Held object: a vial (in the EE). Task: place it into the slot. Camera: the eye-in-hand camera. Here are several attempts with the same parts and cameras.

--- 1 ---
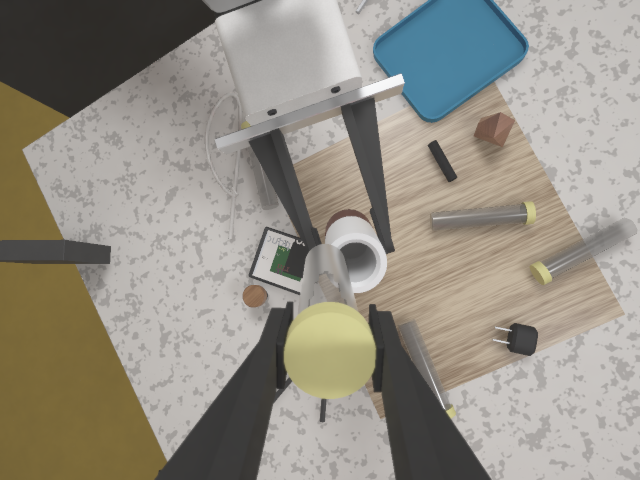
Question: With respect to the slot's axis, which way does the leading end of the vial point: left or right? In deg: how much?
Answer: 1 deg left
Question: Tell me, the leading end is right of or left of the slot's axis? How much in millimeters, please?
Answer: 14.9 mm left
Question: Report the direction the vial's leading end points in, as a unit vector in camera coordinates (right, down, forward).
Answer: [-0.01, -0.19, 0.98]
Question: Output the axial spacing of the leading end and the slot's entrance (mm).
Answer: 0.6

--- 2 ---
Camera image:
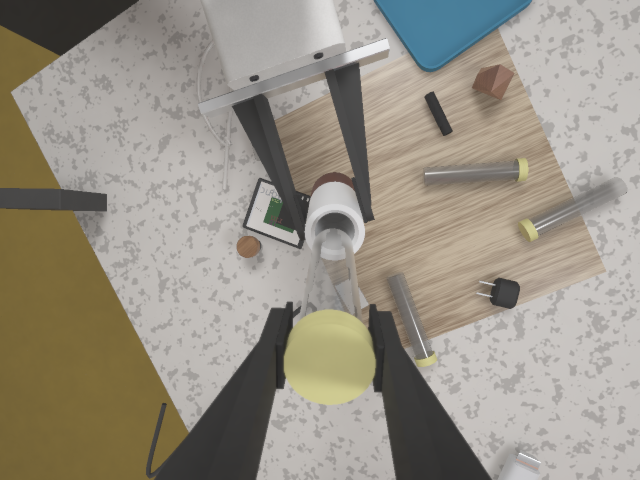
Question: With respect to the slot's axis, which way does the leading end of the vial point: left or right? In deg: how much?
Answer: 0 deg
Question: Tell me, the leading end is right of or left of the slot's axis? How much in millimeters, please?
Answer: 1.0 mm left
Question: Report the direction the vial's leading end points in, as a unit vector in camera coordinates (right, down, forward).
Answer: [0.03, -0.29, 0.96]
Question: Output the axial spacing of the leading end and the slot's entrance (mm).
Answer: 13.0

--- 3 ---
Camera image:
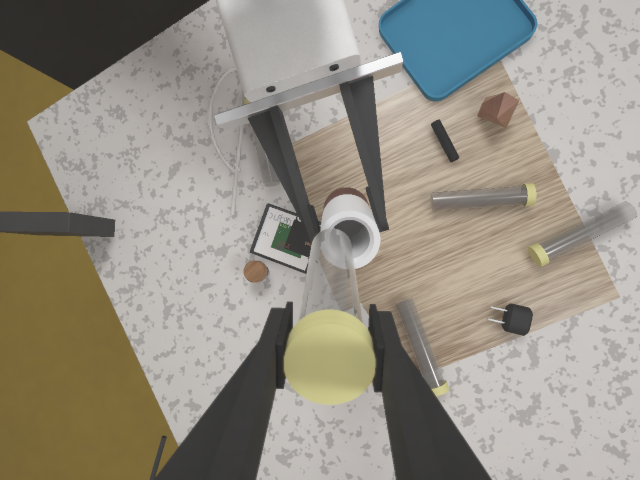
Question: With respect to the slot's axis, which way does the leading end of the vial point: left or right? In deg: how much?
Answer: 0 deg
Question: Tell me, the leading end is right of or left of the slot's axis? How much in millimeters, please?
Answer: 9.0 mm left
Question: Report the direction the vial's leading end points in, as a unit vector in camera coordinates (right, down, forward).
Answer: [0.02, -0.29, 0.96]
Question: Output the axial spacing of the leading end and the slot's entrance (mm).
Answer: 8.9

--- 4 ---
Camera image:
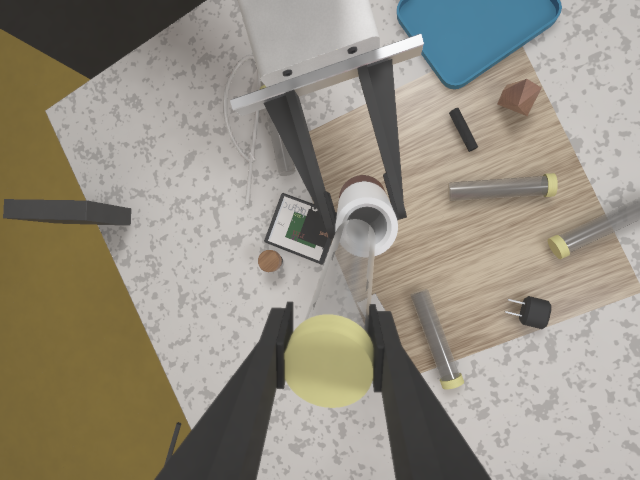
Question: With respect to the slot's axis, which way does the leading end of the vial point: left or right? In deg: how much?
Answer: 5 deg right
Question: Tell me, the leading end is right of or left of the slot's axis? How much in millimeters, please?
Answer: 5.9 mm left
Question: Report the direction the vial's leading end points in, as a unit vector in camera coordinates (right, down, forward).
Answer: [0.14, -0.35, 0.93]
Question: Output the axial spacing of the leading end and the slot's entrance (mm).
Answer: 8.0

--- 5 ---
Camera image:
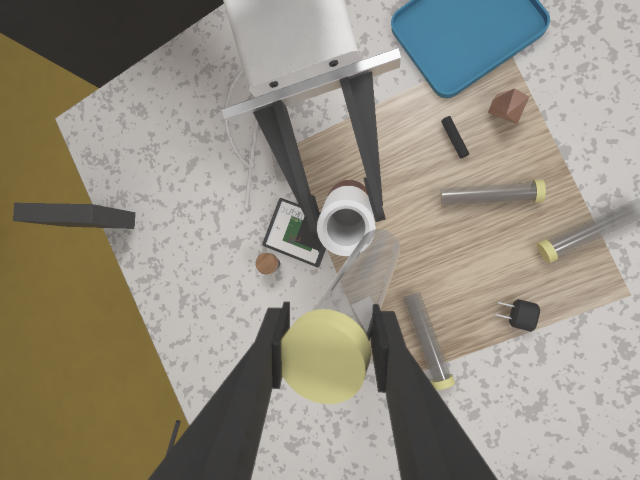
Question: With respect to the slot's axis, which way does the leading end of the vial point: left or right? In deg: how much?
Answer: 11 deg right
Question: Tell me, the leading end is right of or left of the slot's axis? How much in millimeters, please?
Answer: 16.6 mm right
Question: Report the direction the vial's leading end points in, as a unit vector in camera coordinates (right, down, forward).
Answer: [0.27, -0.29, 0.92]
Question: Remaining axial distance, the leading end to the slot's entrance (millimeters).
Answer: Unclear from nearly end-on: about 12 to 36 mm. A look from the side would help.

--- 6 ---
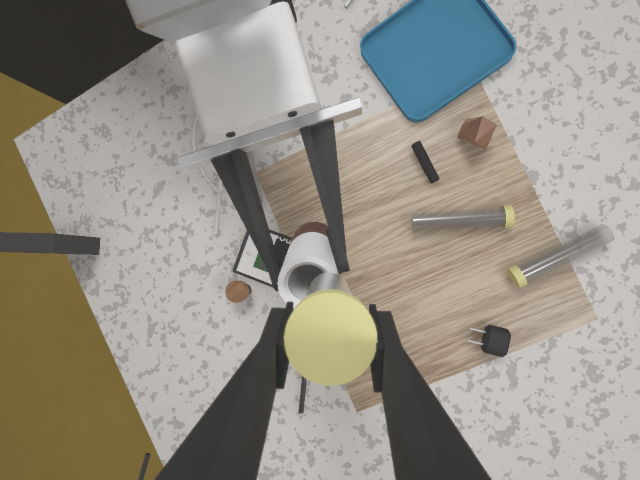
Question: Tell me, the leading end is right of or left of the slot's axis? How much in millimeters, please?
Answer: 11.0 mm right
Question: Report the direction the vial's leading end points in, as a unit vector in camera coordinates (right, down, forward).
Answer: [0.01, -0.01, 1.00]
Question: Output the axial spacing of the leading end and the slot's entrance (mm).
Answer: 7.9

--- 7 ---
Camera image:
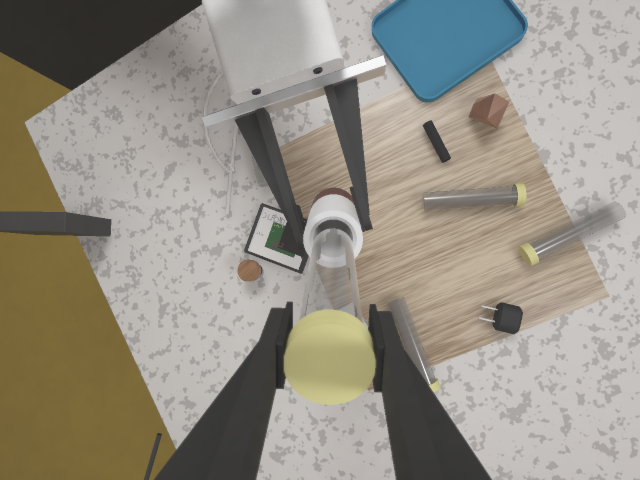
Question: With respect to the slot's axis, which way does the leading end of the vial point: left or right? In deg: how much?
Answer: 0 deg
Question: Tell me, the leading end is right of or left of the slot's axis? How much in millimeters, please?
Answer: 0.0 mm
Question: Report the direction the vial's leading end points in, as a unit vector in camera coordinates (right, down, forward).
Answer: [0.03, -0.29, 0.96]
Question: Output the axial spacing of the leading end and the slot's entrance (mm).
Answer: 13.7

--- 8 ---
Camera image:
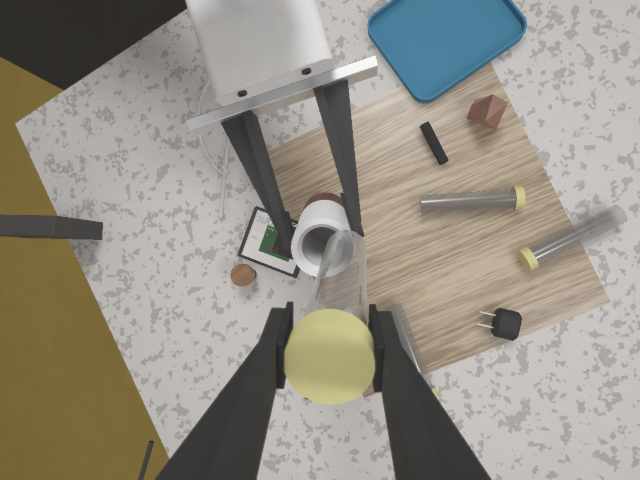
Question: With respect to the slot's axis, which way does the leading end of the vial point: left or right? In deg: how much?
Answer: 4 deg right
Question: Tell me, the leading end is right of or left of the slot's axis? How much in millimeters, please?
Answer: 11.7 mm right
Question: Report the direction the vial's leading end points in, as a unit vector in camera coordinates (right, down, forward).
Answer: [0.09, -0.28, 0.96]
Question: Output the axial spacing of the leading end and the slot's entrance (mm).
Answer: 3.3
